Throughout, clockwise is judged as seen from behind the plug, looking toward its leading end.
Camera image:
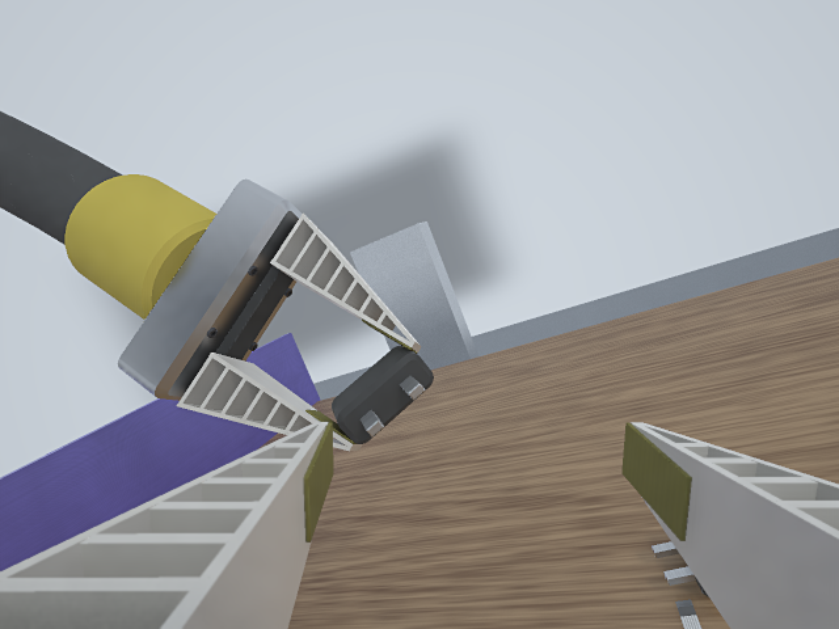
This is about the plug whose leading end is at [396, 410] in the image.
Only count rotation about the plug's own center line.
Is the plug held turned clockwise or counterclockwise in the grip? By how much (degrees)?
18° counterclockwise
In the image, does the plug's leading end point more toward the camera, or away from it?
Toward
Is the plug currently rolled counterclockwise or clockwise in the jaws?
Counterclockwise
